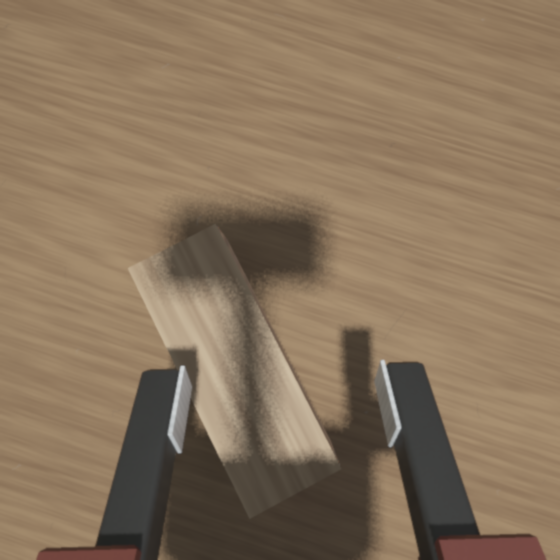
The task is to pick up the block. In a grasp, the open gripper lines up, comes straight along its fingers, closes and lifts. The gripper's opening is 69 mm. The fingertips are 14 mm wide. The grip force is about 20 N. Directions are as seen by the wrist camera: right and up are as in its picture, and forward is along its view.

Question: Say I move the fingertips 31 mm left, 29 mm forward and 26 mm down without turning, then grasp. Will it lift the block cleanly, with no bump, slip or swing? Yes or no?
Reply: No

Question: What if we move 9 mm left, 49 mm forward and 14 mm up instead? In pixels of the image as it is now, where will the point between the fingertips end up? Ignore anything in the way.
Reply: (264, 321)

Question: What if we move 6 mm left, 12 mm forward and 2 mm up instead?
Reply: (268, 361)

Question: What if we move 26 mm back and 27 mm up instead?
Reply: (283, 303)

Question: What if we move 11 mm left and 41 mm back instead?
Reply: (241, 412)

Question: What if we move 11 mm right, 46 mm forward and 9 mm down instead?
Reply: (304, 368)

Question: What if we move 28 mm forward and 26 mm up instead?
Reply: (282, 298)

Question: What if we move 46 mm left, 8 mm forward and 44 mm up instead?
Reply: (163, 254)

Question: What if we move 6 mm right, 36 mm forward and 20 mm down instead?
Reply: (294, 396)
